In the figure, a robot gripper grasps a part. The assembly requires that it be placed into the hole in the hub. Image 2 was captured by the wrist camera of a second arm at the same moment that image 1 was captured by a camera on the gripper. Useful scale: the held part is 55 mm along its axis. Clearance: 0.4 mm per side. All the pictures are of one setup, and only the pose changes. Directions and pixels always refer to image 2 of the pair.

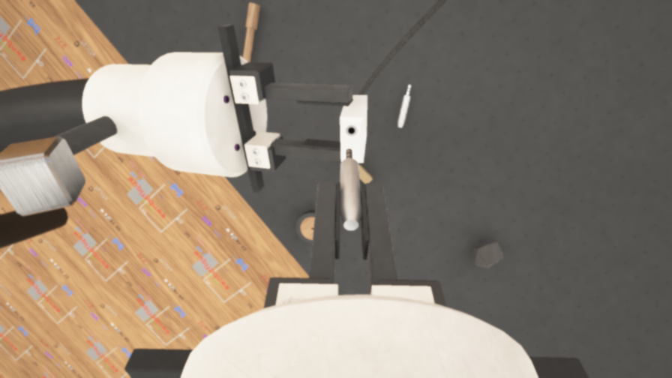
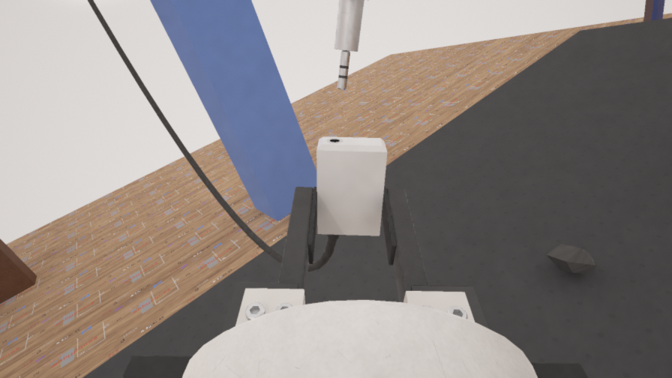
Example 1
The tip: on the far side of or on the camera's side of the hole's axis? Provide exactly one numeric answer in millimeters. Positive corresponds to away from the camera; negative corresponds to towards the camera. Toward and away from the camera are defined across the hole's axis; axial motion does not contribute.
0.4
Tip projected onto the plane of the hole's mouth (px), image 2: (340, 140)

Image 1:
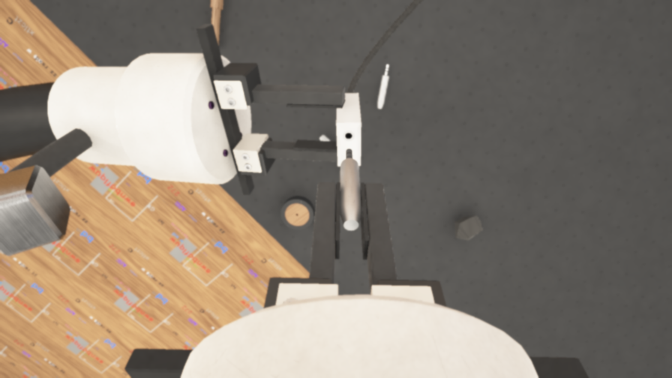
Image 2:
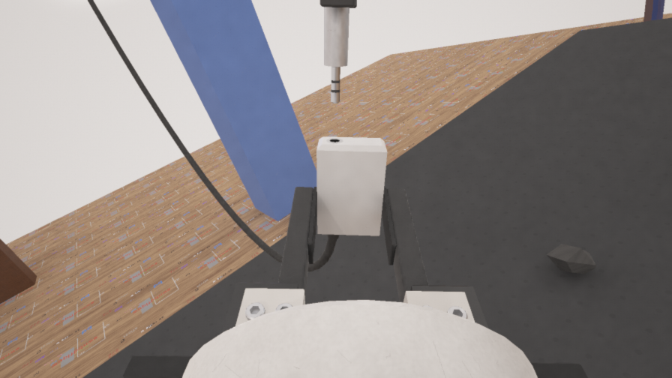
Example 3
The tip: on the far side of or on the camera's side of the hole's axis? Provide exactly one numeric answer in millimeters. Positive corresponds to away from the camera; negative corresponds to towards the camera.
0.0
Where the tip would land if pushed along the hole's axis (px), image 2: (334, 140)

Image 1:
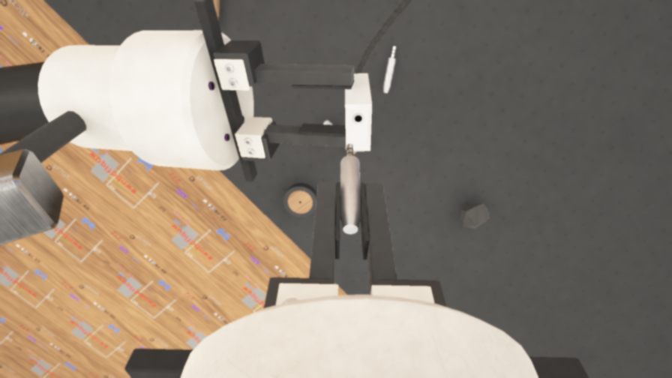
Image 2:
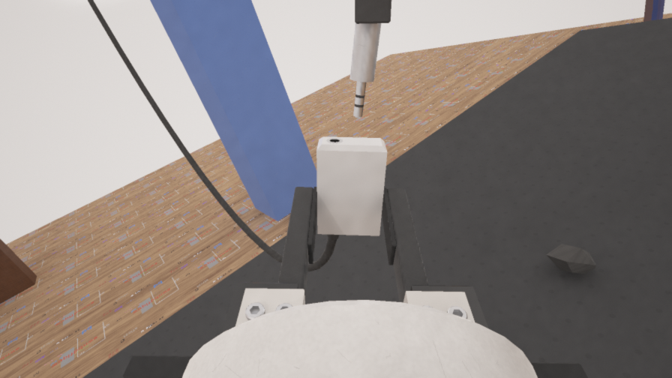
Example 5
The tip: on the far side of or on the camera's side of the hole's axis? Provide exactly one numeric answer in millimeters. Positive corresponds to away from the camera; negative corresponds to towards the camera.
-4.5
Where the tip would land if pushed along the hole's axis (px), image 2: (356, 145)
